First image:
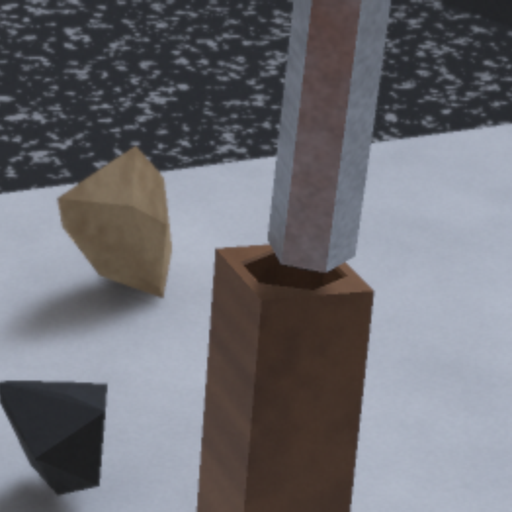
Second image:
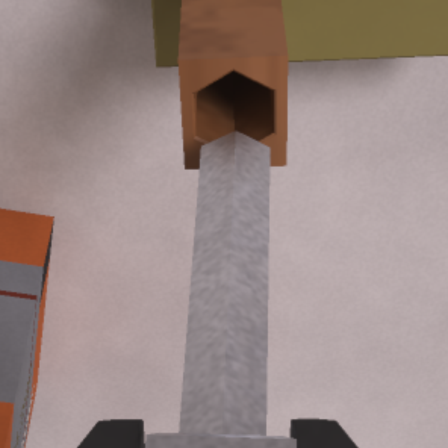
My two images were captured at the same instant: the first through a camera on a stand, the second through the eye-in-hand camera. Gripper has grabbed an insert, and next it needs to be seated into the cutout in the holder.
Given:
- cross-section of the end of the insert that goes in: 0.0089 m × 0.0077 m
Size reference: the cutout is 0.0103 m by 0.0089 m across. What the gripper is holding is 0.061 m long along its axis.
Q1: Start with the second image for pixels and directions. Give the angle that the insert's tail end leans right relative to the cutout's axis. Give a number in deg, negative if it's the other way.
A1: -3
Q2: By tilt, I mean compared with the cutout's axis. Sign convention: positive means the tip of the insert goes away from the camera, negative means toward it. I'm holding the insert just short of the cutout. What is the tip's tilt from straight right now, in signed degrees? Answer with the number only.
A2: -10
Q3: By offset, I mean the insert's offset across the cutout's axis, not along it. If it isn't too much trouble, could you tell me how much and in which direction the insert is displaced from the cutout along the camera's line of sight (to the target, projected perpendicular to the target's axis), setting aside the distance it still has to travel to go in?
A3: 4 mm away from the camera
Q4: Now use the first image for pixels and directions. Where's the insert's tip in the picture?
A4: [310, 252]
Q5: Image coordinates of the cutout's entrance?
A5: [293, 269]
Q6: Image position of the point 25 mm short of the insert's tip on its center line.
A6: [339, 21]
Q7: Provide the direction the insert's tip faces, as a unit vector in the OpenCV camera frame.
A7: [-0.06, 0.78, 0.62]
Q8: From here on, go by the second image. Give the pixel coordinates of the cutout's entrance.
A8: [234, 114]
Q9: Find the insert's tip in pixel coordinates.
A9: [235, 160]
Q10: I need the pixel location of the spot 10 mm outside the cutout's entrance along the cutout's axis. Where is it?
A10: [235, 158]
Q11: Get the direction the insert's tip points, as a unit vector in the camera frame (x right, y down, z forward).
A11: [0.06, -0.78, 0.63]
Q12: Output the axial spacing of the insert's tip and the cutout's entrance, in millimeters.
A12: 3 mm
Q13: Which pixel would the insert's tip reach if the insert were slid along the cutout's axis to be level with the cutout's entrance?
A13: [235, 145]
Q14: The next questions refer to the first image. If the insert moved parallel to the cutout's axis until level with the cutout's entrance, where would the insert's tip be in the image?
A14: [307, 283]
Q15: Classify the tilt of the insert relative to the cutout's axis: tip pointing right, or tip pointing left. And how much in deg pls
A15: Left, 1 degree
